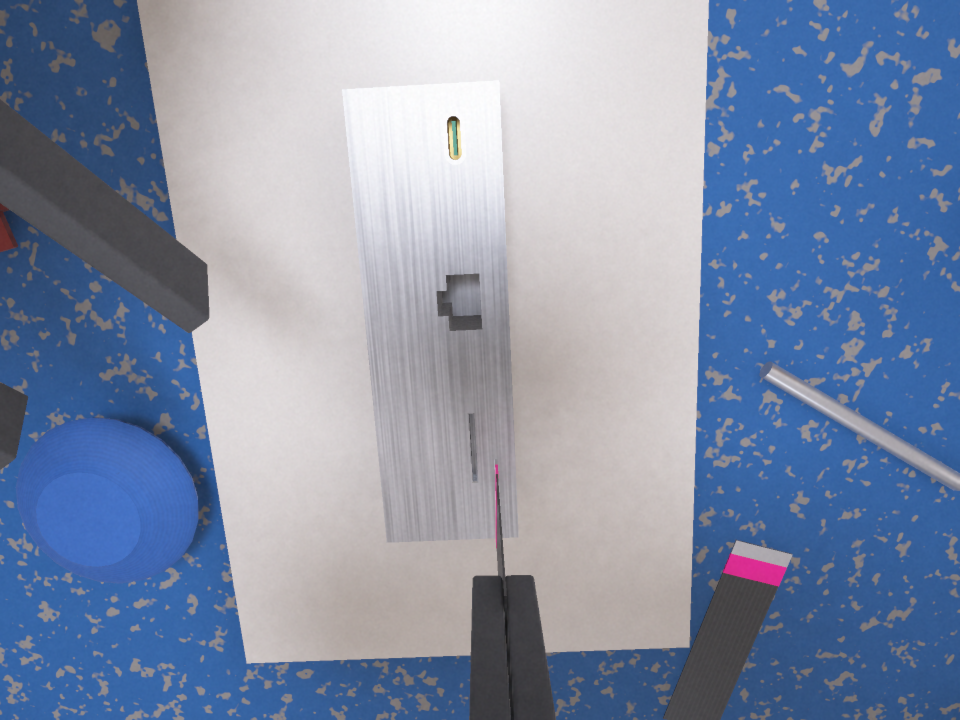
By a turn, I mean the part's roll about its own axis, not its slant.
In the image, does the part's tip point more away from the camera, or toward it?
Away
